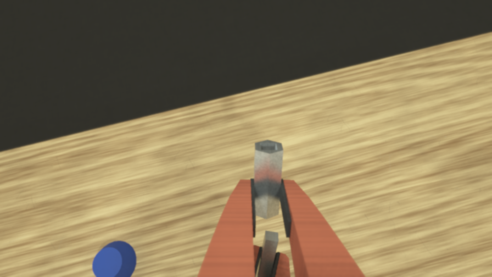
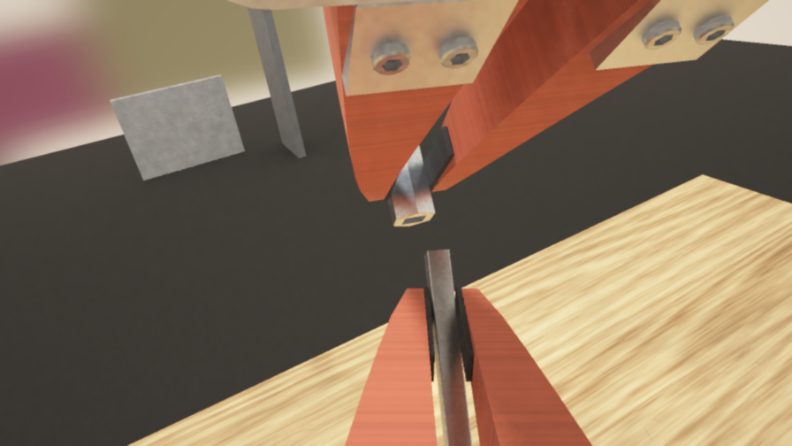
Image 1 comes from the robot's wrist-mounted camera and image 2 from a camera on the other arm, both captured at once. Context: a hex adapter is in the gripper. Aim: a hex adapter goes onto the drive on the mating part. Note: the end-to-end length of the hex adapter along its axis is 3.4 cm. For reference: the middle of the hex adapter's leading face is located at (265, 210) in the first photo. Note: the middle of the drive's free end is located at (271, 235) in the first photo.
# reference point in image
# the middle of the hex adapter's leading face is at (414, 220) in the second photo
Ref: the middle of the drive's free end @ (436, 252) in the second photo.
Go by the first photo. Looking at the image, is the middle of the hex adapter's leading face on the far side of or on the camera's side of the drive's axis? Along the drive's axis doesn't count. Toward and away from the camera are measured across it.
far side

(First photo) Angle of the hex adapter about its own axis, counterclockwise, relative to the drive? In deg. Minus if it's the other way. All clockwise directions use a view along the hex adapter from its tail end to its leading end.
+4

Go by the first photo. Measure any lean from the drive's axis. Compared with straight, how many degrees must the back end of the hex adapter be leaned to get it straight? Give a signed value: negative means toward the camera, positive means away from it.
+2°

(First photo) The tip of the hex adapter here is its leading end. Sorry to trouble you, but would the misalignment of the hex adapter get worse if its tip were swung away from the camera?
Yes

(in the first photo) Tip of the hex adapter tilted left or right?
Right
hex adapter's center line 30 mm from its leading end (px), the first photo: (268, 154)
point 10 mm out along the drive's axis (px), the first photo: (275, 219)
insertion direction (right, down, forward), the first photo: [-0.15, 0.91, 0.40]
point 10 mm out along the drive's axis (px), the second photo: (432, 219)
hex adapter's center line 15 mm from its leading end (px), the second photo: (403, 173)
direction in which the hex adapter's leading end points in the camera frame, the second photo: [0.21, 0.95, -0.24]
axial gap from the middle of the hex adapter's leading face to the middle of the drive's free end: 11.2 mm
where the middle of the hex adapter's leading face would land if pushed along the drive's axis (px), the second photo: (417, 256)
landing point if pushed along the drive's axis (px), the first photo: (261, 229)
